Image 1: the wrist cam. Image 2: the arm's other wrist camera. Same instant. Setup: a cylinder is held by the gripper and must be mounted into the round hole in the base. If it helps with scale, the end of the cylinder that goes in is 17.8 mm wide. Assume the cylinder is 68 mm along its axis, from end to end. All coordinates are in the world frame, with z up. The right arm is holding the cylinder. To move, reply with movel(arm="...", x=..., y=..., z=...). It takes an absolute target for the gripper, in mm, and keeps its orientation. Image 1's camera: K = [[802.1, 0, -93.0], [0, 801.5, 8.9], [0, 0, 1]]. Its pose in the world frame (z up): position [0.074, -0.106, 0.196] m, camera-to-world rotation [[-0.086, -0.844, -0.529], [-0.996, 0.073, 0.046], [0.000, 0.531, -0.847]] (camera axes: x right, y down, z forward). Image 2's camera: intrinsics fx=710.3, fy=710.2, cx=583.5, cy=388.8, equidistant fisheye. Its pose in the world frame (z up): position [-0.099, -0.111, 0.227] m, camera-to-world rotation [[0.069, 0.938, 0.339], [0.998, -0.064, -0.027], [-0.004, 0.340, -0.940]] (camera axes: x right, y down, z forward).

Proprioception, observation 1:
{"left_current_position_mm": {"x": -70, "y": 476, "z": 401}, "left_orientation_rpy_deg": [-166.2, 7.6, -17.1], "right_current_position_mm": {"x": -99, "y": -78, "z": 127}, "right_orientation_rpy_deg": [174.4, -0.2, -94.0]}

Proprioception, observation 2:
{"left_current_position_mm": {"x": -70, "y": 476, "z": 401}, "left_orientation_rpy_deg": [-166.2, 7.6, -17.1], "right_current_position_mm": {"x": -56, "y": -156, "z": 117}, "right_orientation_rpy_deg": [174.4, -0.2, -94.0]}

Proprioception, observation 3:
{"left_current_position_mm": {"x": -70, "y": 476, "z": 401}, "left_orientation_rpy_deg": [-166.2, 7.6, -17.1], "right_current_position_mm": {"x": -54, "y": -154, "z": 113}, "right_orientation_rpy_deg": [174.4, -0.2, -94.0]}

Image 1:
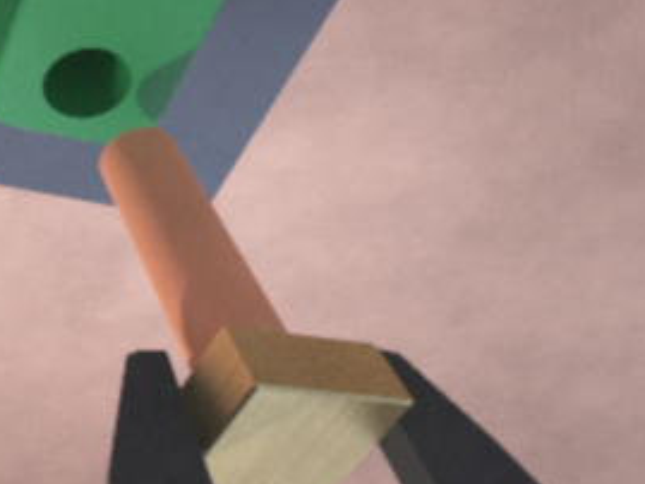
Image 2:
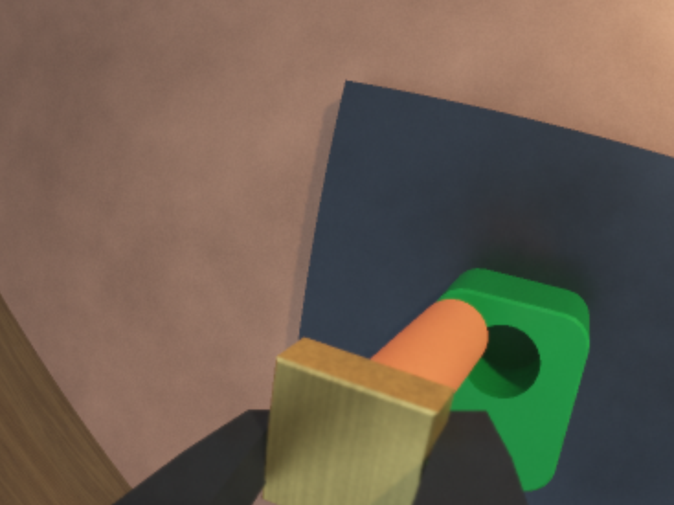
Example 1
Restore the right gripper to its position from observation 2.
movel(arm="right", x=-56, y=-156, z=117)
